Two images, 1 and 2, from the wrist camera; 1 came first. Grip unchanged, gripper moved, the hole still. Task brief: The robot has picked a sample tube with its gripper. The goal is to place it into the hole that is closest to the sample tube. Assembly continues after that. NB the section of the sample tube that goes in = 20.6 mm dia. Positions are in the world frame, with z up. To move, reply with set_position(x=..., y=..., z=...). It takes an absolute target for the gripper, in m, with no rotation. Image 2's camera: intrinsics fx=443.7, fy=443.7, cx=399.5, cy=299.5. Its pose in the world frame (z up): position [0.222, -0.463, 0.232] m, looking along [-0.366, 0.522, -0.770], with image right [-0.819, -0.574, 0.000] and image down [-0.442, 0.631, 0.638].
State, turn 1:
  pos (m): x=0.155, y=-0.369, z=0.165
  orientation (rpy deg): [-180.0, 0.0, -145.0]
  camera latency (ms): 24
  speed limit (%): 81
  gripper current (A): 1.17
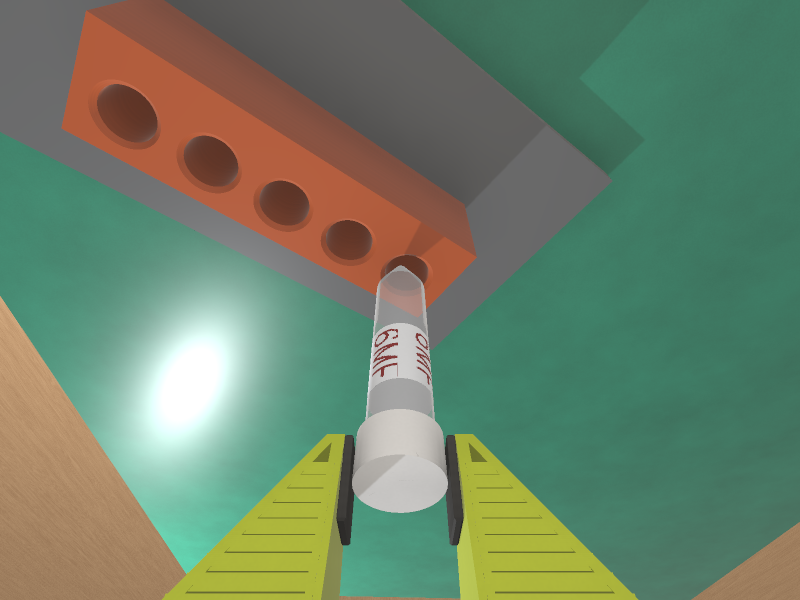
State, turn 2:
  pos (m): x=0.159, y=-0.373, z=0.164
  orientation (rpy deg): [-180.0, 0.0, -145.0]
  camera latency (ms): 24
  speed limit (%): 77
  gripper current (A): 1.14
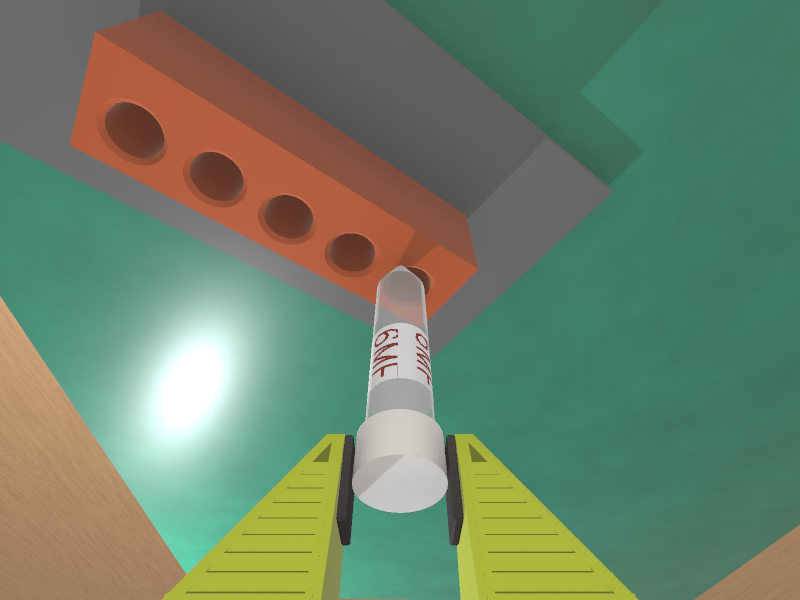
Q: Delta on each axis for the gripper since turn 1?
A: x=0.004, y=-0.004, z=-0.001
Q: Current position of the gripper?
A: x=0.159, y=-0.373, z=0.164
